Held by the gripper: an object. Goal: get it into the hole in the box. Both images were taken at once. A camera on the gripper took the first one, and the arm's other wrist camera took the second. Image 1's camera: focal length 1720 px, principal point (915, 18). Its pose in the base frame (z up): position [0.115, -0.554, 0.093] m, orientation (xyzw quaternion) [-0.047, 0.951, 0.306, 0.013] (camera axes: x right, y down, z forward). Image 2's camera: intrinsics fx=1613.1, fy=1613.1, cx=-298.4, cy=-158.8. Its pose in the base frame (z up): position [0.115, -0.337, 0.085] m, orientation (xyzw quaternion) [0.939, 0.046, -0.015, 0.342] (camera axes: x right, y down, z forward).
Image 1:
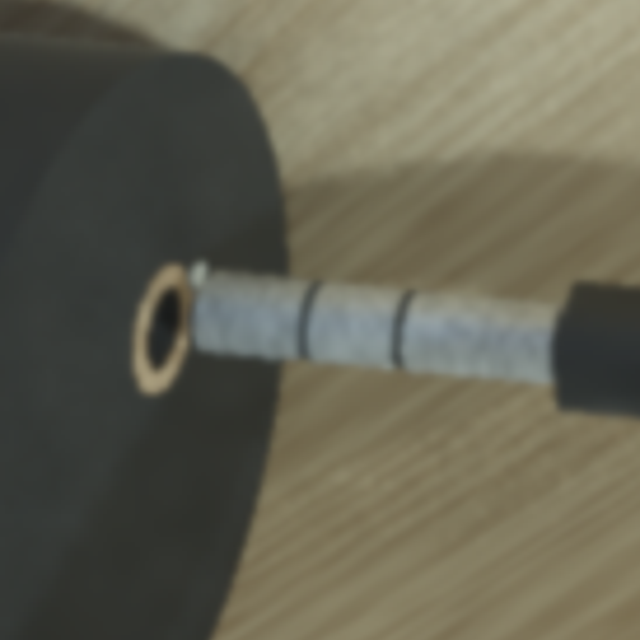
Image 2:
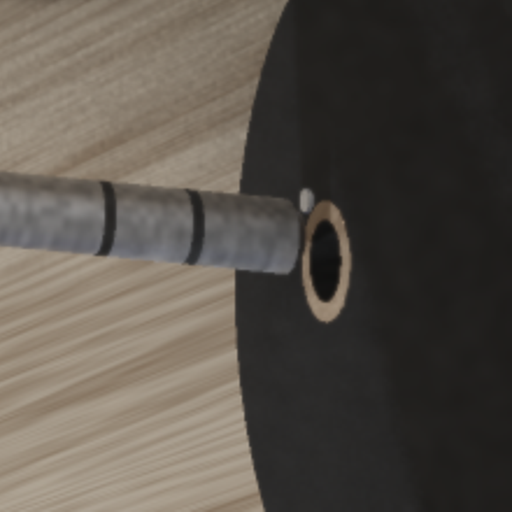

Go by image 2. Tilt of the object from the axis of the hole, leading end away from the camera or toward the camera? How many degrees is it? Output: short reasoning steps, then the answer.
If it were straight, the object would be seen about 69° from end-on
It's seen about 69° from end-on
Its rear end leans 69 - 69 = 0°
Answer: 0°
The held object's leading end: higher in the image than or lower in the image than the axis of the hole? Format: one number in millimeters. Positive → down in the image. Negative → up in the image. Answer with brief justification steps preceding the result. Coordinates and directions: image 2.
Leading end at (296, 237), hole at (325, 260)
Gap along the axis ≈ 2.0 mm
Pushed straight in, it lands at (318, 239)
Its miss has a component of 20.9 px up in the image
Scale that way ≈ 11.94 px/mm
Offset = 20.9 / 11.94 = 1.8 mm
Answer: -1.8
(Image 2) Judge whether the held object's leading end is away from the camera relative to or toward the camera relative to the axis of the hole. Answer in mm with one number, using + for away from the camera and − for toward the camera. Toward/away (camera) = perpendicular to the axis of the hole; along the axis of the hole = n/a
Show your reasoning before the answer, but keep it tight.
Image 2: leading end at (296, 237), hole at (325, 260)
Image 1: leading end at (199, 309), hole at (163, 328)
Let g be the gap along the axis, d the offset away from image 2's camera, and s the offset downward in image 2
s ≈ -1.8 mm
In image 2 it looks 2.4 mm out along the axis: 0.93 g + 0.37 d = 2.4
In image 1 it looks -1.8 mm across the axis (down is positive): -0.98 d + 0.18 s = -1.8
Solving: g = 2.0 mm, d = 1.5 mm
Answer: 1.5
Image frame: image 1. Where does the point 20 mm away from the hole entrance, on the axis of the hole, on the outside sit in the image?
(413, 353)
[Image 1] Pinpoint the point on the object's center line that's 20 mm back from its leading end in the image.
(445, 333)
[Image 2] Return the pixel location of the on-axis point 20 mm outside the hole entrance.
(92, 238)
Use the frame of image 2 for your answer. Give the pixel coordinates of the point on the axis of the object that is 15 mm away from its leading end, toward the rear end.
(123, 220)
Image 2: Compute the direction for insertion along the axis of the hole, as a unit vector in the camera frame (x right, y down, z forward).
[1.00, 0.10, 0.00]
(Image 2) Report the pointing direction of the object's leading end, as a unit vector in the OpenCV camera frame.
[1.00, 0.10, 0.00]
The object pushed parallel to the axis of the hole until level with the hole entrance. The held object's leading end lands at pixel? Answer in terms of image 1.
(175, 307)
